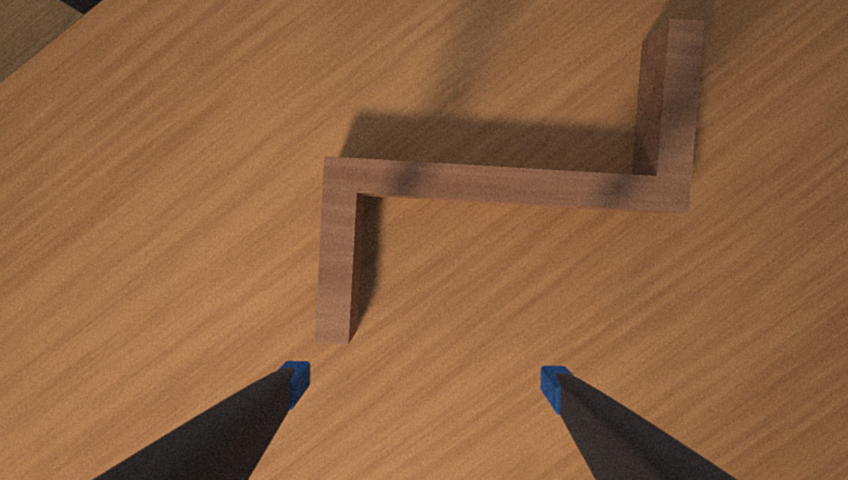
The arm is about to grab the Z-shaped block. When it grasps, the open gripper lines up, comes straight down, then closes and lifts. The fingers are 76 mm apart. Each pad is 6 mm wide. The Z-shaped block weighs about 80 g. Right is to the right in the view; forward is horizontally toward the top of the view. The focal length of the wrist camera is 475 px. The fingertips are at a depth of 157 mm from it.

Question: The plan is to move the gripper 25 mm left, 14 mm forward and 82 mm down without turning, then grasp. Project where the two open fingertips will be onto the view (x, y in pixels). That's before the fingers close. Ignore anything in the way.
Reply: [301, 294] and [452, 296]

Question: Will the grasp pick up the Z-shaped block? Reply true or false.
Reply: true
